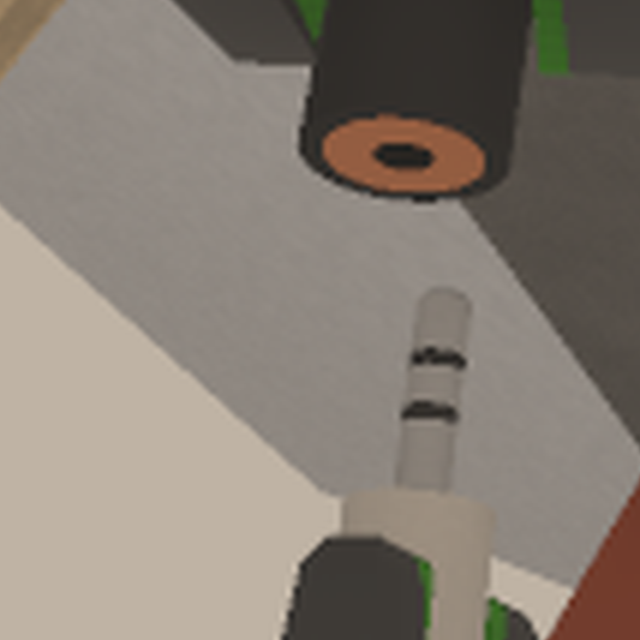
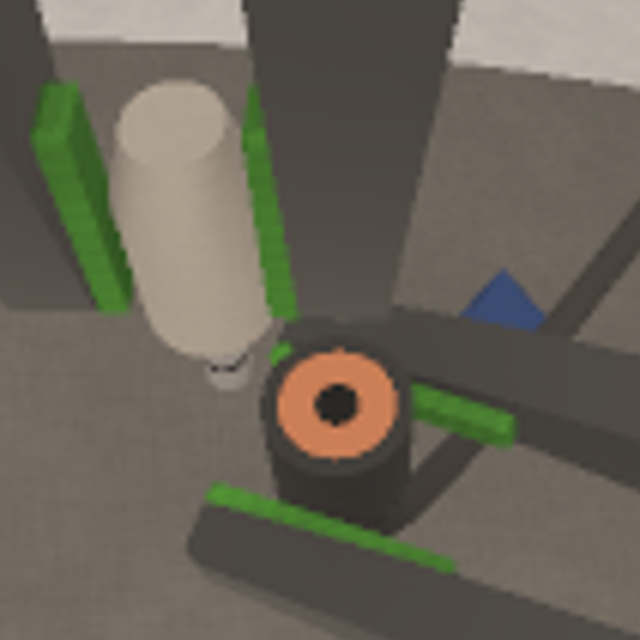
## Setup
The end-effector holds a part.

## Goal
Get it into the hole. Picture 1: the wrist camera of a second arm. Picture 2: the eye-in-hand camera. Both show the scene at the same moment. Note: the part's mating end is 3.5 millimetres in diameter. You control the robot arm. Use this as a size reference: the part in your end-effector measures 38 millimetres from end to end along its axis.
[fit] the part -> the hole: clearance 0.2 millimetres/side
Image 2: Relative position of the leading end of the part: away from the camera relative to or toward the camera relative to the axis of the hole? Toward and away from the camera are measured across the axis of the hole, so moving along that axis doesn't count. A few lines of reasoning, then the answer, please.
Image 2: leading end at (230, 373), hole at (337, 404)
Image 1: leading end at (445, 296), hole at (403, 156)
Let g be the gap along the axis, d the offset away from image 2's camera, and s the offset to the right in image 2
s ≈ -8.1 mm
In image 2 it looks 3.3 mm out along the axis: 0.38 g + 0.92 d + 0.08 s = 3.3
In image 1 it looks 8.5 mm out along the axis: 0.89 g + 0.3 d - 0.33 s = 8.5
Solving: g = 5.9 mm, d = 1.8 mm
So: Away

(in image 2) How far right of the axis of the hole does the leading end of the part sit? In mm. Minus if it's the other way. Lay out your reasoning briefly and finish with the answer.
Leading end at (230, 373), hole at (337, 404)
Gap along the axis ≈ 5.8 mm
Pushed straight in, it lands at (237, 400)
Its miss has a component of 98.1 px left
Scale that way ≈ 12.13 px/mm
Offset = 98.1 / 12.13 = 8.1 mm
So: -8.1

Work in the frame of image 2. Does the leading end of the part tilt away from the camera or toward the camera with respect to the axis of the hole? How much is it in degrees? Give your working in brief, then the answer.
If it were straight, the part would be seen about 24° from end-on
It's seen about 24° from end-on
Its rear end leans 24 - 24 = 0°
So: 0°

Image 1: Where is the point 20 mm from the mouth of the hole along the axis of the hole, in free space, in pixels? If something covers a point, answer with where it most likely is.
(358, 474)

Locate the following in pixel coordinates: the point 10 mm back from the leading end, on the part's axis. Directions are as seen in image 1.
(426, 445)

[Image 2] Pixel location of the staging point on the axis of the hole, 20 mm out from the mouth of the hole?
(329, 300)

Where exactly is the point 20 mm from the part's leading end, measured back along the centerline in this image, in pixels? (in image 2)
(203, 259)

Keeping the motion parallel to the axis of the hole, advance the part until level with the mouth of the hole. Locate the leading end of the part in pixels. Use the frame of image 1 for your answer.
(457, 213)
